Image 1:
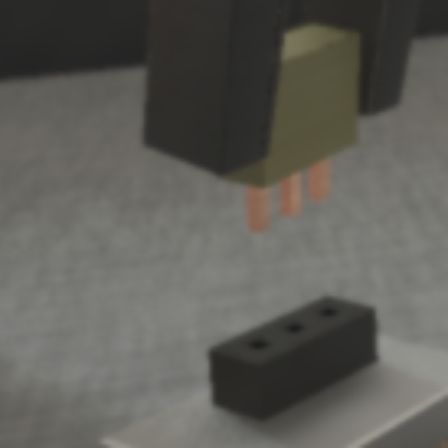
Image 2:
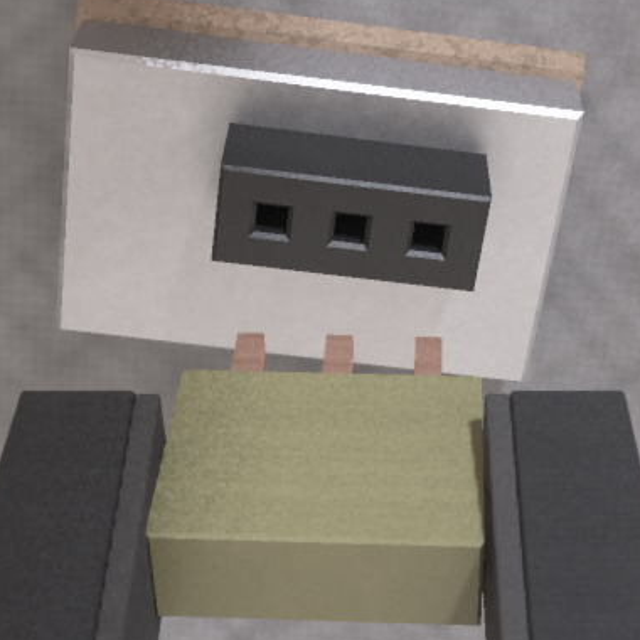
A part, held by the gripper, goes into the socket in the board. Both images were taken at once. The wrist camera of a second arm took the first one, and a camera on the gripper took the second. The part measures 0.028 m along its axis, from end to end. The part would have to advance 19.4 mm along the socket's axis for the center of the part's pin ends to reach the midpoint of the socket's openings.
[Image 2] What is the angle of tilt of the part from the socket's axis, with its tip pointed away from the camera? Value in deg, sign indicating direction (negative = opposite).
-5
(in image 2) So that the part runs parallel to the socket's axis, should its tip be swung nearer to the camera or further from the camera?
Further
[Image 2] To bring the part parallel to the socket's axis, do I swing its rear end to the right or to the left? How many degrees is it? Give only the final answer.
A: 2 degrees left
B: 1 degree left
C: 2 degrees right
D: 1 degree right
C
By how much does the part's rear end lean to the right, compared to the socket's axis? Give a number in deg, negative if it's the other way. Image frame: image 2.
-2
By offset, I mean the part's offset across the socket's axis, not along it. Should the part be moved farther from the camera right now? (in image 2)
No
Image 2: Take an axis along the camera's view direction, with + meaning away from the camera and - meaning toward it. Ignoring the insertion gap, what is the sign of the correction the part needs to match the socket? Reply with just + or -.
-
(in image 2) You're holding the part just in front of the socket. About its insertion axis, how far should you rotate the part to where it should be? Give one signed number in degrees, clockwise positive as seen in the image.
+8°
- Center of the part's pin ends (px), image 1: (290, 213)
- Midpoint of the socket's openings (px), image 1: (294, 326)
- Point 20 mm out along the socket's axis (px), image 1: (287, 208)
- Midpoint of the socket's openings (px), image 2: (349, 231)
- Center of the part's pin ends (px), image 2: (340, 345)
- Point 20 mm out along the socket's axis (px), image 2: (345, 342)
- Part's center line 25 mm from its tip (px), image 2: (318, 554)
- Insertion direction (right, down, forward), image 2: [0.00, -0.45, 0.89]
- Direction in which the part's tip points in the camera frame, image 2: [0.04, -0.53, 0.85]
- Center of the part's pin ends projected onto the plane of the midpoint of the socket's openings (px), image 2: (345, 237)
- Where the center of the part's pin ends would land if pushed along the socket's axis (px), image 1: (296, 327)
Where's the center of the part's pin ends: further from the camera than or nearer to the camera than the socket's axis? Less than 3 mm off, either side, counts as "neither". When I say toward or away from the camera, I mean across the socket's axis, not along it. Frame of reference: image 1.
neither
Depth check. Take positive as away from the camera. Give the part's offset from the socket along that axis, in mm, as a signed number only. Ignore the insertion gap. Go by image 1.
-0.8
